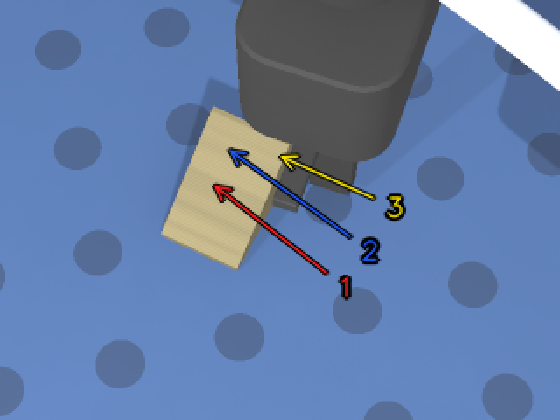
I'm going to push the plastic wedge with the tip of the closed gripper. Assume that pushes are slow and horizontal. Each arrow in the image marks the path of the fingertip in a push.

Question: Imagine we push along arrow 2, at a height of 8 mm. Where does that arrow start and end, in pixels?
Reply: From (349, 236) to (230, 150)

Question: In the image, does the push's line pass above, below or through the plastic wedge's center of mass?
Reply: Above it

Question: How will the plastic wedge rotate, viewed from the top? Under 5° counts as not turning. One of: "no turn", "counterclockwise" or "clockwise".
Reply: counterclockwise
